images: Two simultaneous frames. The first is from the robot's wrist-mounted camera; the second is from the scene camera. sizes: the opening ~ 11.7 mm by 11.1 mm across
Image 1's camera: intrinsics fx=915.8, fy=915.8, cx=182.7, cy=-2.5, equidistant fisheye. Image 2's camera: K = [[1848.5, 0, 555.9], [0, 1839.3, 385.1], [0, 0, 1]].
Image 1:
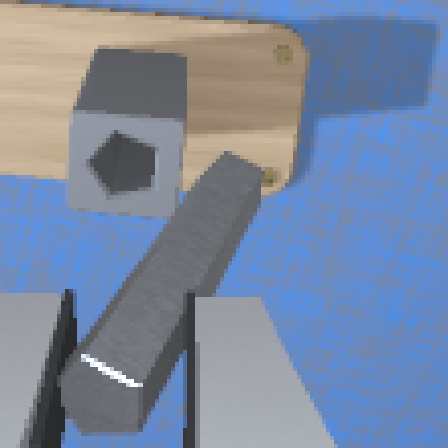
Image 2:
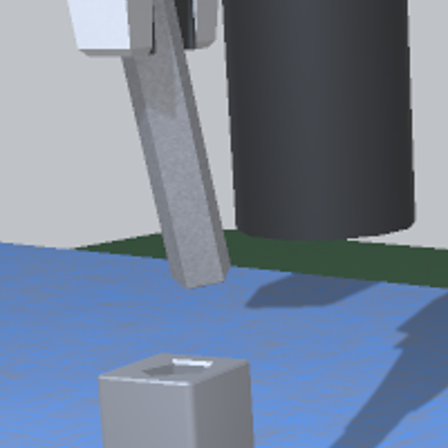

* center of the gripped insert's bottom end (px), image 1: (234, 181)
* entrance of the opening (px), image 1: (124, 167)
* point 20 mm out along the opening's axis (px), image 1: (115, 220)
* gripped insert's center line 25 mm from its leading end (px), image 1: (189, 254)
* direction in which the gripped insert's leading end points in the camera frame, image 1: [0.28, -0.20, 0.94]
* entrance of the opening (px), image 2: (174, 367)
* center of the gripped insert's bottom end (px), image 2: (203, 277)
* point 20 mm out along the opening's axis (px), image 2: (166, 250)
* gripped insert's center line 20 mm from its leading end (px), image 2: (179, 172)
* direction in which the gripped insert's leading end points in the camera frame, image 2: [0.11, 0.87, 0.47]
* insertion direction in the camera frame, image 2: [0.02, 0.97, 0.23]
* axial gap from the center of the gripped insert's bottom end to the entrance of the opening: 12.3 mm
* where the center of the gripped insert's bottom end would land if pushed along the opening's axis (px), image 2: (207, 345)
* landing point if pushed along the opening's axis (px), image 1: (231, 150)
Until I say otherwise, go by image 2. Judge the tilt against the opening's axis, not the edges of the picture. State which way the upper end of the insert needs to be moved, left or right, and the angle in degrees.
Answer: Right, 8 degrees
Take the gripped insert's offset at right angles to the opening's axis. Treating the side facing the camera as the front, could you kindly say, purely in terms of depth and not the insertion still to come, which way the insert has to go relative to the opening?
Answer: Toward the front
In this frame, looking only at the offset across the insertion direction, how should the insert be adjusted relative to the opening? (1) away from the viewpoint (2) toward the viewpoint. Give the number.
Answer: 2
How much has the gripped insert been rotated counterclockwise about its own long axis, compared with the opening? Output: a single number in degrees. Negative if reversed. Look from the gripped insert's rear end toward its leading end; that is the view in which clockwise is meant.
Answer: 1
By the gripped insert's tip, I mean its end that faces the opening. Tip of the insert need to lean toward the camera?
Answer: Yes
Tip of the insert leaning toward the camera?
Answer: No
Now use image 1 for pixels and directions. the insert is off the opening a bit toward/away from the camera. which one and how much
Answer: toward, 3.7 mm
